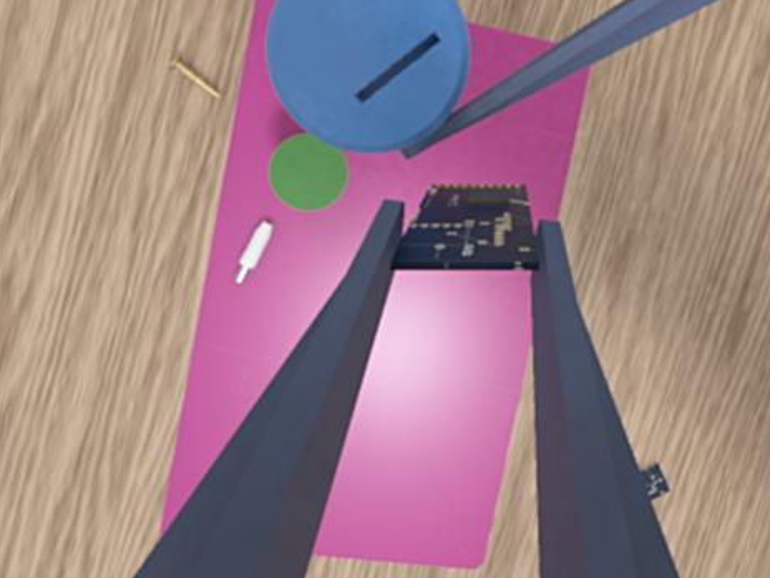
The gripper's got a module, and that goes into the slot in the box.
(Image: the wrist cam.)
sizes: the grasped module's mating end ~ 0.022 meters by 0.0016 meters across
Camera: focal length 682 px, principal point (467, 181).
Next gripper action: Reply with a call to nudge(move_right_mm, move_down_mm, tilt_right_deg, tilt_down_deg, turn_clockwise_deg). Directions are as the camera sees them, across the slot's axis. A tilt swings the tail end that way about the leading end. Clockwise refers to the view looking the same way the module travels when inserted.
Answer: nudge(-17.9, -27.1, 5, 1, -37)

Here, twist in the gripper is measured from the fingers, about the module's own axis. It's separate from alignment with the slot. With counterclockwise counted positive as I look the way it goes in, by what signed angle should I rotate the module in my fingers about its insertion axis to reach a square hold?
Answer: -8°
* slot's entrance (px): (397, 68)
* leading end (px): (478, 187)
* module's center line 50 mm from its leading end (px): (466, 250)
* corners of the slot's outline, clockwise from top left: (355, 95), (434, 32), (440, 40), (361, 103)
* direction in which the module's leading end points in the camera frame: [0.05, -0.19, 0.98]

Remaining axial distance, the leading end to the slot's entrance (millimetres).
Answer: Hard to tell when looking along the axis: roughly 0 to 16 mm. A look from the side would help.
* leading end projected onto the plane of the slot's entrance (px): (477, 186)
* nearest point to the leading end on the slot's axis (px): (397, 68)
